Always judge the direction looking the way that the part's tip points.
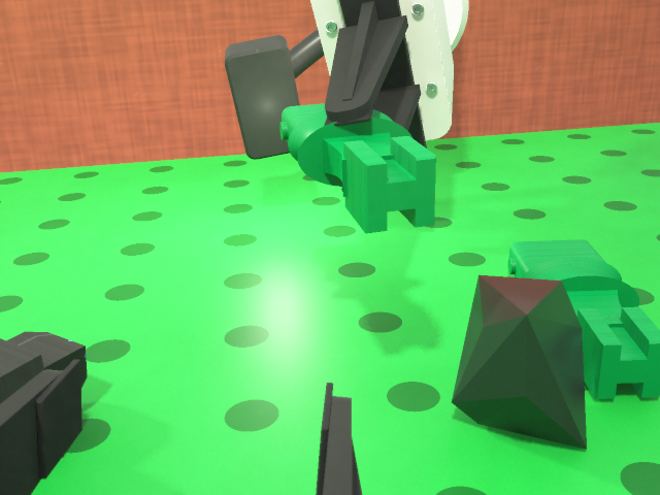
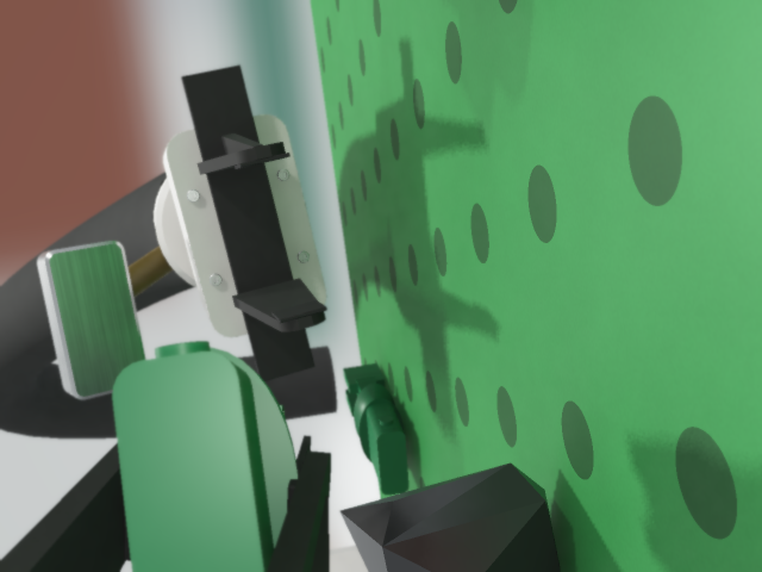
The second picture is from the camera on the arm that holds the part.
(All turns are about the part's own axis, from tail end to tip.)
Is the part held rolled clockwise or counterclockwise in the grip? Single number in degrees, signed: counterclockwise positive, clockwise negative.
14
